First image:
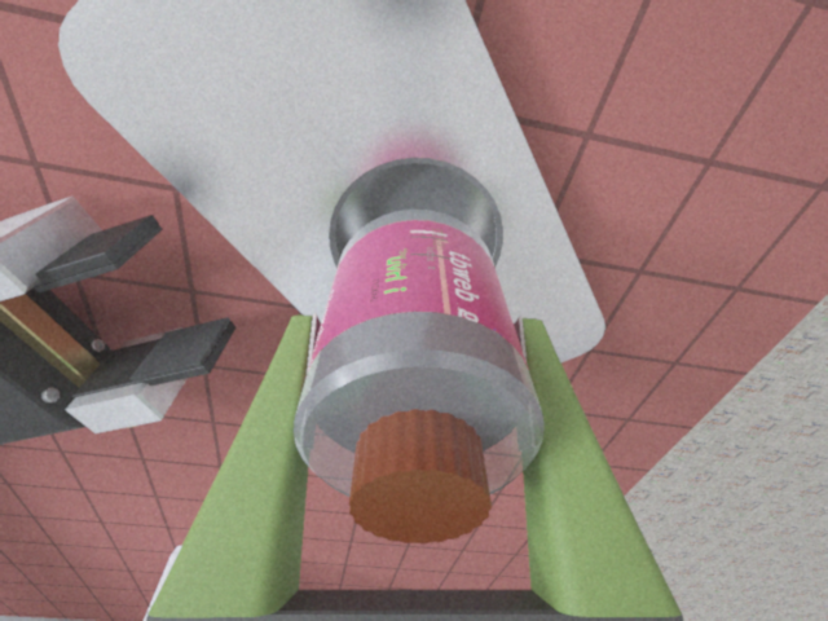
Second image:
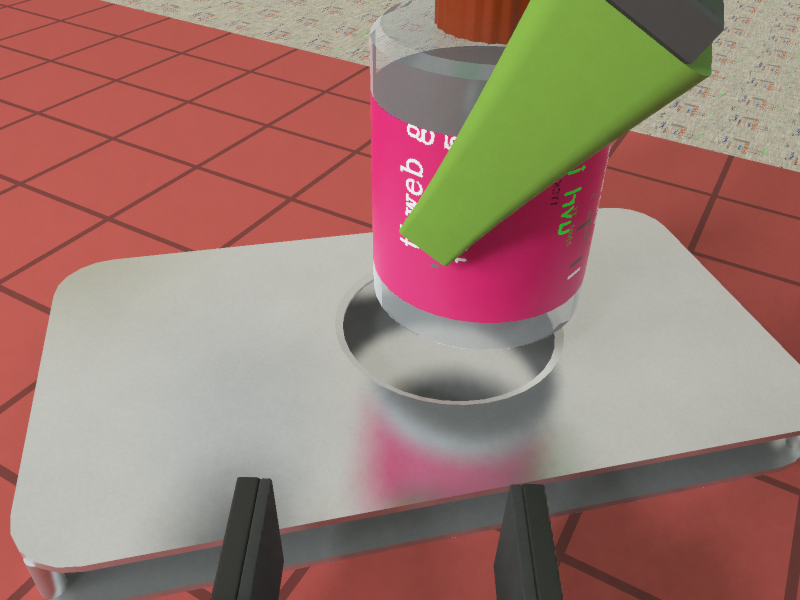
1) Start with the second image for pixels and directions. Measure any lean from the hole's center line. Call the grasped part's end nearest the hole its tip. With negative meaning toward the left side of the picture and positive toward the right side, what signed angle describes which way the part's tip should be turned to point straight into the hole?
-2°

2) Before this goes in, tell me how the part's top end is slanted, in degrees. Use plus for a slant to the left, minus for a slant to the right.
+2°

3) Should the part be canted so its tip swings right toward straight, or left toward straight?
Left

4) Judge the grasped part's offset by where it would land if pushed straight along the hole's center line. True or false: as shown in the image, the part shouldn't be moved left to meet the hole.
False

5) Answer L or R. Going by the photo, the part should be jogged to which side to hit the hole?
L

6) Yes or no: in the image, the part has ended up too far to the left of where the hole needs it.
No

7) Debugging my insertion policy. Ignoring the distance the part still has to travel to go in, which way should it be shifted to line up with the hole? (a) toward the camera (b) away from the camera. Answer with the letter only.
b
